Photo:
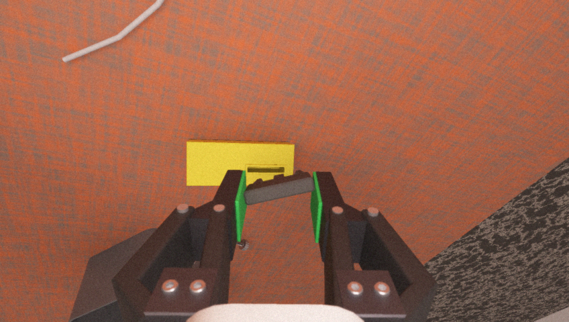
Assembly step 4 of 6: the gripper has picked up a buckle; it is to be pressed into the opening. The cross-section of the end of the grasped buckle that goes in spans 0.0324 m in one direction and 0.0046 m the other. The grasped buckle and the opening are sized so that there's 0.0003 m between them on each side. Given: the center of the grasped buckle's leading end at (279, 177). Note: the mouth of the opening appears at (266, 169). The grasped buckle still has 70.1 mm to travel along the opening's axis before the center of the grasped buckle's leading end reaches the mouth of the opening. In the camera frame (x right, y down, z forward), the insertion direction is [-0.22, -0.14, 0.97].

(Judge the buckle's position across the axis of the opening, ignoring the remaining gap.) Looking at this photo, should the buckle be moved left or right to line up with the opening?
It should be moved right.
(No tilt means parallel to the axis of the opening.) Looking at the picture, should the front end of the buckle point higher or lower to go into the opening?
higher
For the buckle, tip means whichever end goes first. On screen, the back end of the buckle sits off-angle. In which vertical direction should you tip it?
Down
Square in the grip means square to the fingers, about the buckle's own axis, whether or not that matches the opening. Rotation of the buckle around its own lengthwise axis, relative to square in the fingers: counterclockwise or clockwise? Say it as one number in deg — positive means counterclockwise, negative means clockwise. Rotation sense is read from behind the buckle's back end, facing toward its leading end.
13.6
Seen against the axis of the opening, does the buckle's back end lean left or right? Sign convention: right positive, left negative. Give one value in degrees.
-11.1
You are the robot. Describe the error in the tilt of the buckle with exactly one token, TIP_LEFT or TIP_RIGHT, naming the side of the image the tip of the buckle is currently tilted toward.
TIP_RIGHT
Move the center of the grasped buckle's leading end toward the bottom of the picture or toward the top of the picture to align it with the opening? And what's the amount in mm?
down, 6.6 mm
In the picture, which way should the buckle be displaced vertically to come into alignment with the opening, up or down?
Down
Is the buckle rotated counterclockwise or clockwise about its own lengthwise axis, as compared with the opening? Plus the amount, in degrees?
counterclockwise, 14.6°
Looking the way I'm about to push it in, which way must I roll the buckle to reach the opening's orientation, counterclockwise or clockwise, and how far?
Clockwise, 14.6°.
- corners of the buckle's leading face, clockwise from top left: (256, 179), (300, 169), (302, 176), (258, 185)
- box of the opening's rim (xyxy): [247, 166, 284, 172]
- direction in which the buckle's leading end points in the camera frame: [-0.02, -0.11, 0.99]
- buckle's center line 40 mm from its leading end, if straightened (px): (293, 192)
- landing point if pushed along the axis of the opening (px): (264, 162)
